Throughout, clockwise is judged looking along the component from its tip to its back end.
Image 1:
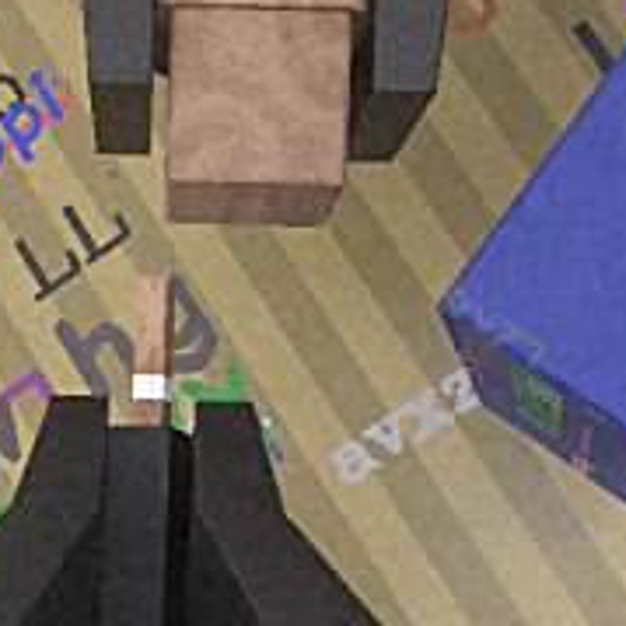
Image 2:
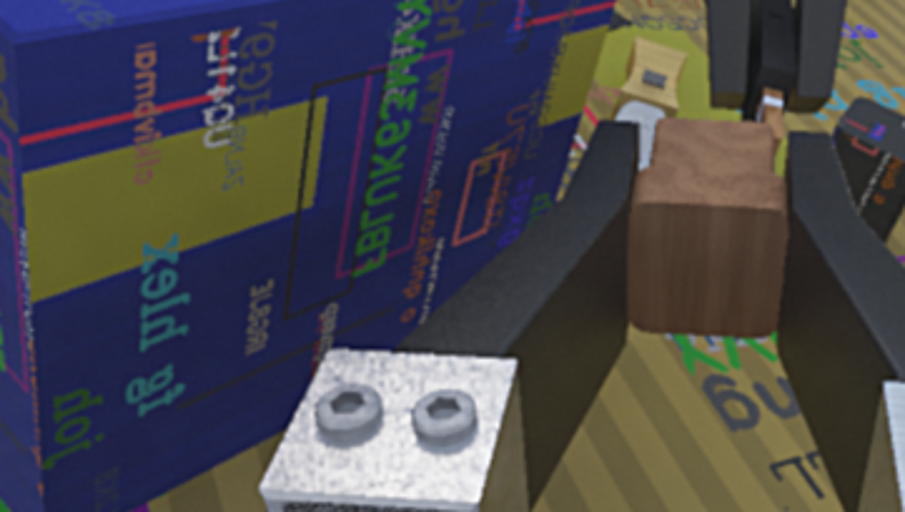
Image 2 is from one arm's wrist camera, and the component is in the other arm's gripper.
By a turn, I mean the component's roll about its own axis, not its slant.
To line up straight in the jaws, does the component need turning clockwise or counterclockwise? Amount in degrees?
Counterclockwise, 13°
